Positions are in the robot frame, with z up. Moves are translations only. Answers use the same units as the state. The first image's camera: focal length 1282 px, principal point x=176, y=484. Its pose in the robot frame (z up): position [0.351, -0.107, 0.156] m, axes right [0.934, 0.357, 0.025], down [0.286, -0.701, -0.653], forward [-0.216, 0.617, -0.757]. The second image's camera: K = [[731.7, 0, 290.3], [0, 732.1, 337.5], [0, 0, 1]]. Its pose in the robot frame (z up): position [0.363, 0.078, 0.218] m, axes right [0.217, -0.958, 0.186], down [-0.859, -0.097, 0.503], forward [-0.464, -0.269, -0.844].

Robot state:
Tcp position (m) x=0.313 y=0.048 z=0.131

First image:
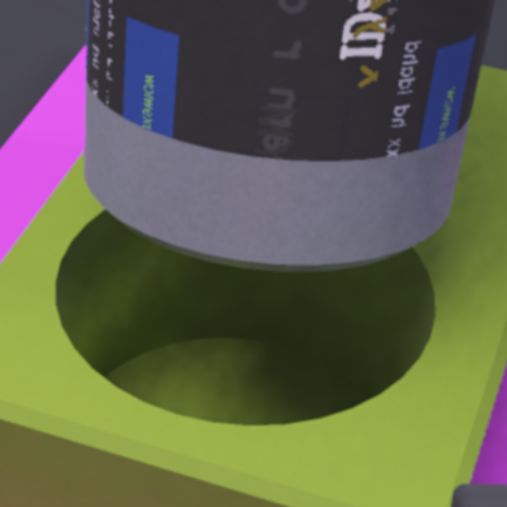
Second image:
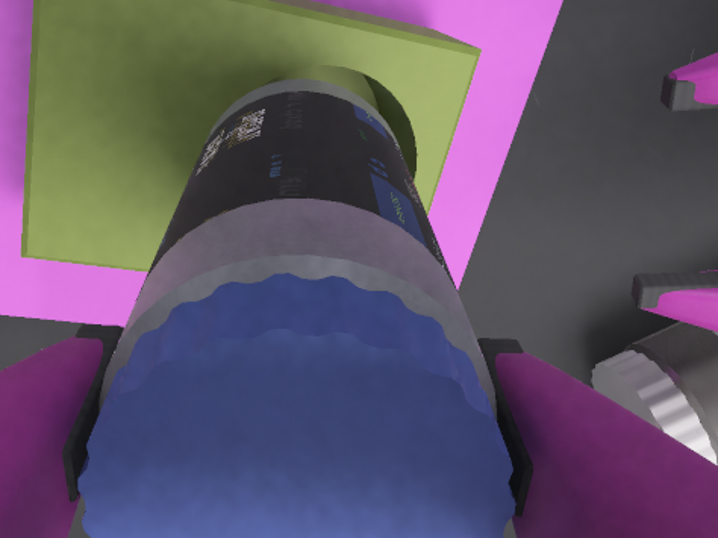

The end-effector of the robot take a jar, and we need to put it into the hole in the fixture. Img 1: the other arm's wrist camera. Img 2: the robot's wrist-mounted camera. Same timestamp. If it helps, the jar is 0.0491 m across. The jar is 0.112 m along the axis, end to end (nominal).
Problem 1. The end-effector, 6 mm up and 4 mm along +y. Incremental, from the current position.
x=0.000 y=0.004 z=0.006
